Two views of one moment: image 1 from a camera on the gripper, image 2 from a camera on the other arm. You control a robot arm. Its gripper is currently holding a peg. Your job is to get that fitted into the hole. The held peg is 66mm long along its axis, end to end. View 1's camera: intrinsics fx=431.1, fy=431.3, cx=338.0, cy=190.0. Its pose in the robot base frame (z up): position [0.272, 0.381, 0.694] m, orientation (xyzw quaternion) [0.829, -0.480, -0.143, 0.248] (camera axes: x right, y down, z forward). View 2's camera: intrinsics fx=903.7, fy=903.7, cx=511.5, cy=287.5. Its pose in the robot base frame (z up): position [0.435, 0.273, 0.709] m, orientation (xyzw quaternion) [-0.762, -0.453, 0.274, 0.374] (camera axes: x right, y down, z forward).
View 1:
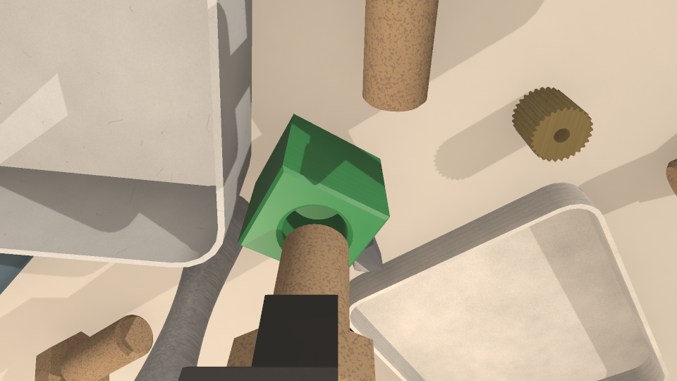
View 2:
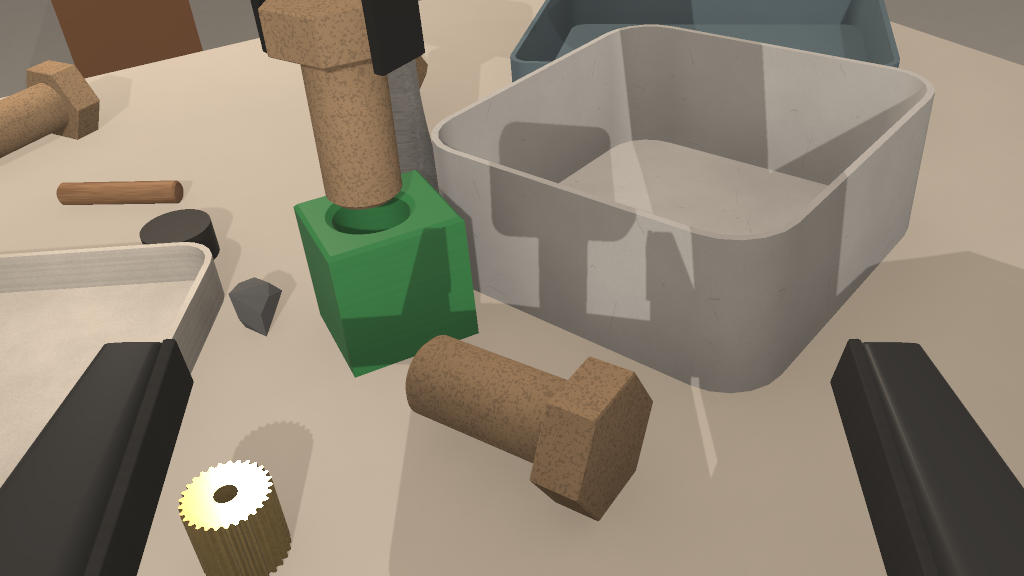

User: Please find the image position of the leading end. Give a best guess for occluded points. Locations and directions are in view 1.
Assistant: (316, 247)

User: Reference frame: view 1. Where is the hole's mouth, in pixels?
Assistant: (314, 235)

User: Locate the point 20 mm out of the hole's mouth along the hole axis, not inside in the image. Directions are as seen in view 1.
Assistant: (312, 271)

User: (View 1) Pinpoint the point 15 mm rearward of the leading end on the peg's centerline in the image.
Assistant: (313, 274)

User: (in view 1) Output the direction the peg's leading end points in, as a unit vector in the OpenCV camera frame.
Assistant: [0.02, -0.53, 0.85]

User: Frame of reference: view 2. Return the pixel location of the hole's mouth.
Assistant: (370, 210)

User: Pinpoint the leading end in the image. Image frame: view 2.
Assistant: (364, 193)

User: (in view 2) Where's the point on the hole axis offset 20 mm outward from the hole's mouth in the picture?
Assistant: (359, 156)

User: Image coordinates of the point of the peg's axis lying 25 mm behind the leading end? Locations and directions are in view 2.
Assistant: (353, 123)

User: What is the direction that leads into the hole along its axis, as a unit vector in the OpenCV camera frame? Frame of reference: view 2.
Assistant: [0.08, 0.82, 0.57]

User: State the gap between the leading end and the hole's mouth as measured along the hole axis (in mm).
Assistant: 7.0

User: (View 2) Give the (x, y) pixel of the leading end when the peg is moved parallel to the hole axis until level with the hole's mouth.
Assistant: (368, 211)

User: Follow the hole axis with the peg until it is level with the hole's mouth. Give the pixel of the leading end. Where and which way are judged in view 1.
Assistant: (316, 235)

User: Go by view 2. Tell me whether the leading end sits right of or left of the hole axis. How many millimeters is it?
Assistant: 0.7 mm left

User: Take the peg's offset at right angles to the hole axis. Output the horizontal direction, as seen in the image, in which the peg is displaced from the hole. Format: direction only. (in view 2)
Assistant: left

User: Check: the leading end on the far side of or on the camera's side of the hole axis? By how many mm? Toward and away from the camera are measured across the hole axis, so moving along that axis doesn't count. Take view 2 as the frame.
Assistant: 0.6 mm to the camera's side

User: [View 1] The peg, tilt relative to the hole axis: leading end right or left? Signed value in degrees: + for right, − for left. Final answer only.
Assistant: +1
